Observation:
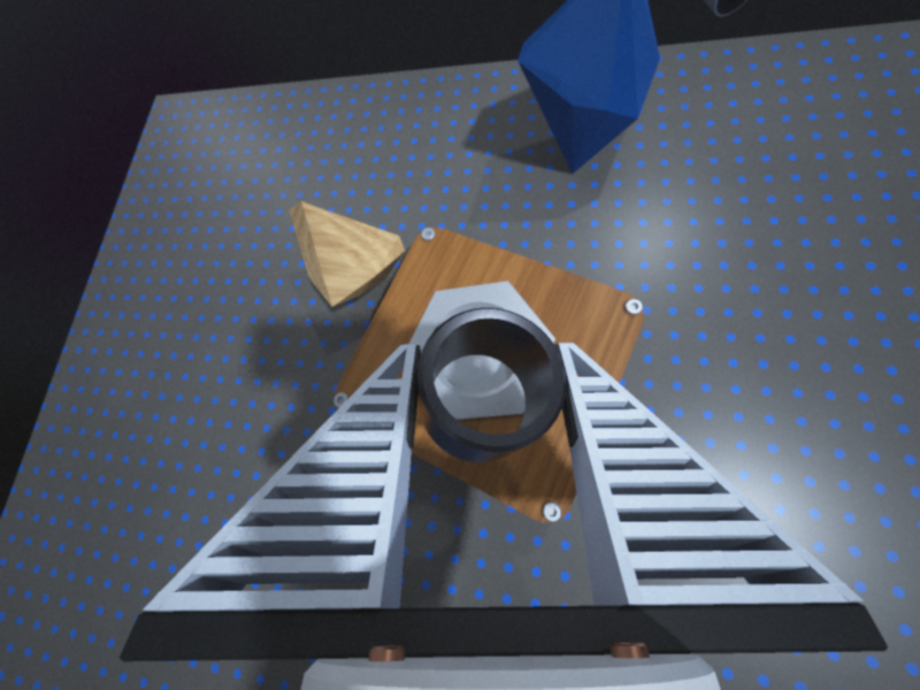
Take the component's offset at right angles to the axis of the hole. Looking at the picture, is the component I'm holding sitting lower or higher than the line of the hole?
lower
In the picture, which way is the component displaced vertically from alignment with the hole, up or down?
Down
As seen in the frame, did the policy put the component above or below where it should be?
Below
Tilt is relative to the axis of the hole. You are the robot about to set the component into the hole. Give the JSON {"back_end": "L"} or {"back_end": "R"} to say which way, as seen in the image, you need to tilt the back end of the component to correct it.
{"back_end": "L"}
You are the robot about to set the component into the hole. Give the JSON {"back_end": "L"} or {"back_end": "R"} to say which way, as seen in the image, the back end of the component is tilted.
{"back_end": "R"}
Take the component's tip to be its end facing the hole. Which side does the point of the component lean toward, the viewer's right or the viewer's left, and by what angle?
The viewer's left, 16°
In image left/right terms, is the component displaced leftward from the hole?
No
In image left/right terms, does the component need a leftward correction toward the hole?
Yes
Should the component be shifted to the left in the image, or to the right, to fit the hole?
It should be shifted to the left.
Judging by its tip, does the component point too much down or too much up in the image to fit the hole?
down
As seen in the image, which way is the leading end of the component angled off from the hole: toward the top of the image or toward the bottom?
bottom
